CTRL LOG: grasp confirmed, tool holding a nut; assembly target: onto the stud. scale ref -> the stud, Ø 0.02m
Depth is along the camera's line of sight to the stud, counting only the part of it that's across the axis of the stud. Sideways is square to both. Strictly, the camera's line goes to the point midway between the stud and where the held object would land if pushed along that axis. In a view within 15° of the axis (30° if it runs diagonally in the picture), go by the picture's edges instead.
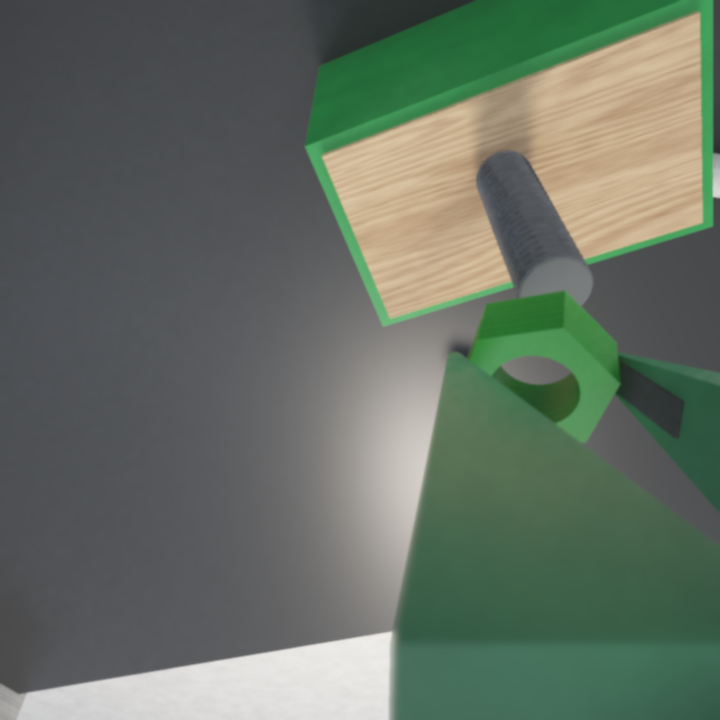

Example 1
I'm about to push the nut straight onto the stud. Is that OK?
No. Tilt the nut's back end 13° right and 11° away from the camera, pivoting on its leading end. Shift the nut 10.0 mm right and 4.1 mm towards the camera. Then push it straight on.
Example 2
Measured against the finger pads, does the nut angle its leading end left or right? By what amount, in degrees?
17° right
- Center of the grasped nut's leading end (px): (537, 351)
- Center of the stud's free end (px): (555, 290)
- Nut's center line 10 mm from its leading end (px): (535, 374)
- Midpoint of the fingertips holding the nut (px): (530, 365)
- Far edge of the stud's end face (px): (565, 315)
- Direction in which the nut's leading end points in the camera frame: [0.28, -0.57, 0.77]
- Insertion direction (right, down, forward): [0.00, -0.64, 0.77]
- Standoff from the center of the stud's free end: 15.5 mm
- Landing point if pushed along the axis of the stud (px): (524, 316)
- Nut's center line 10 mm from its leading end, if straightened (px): (546, 377)
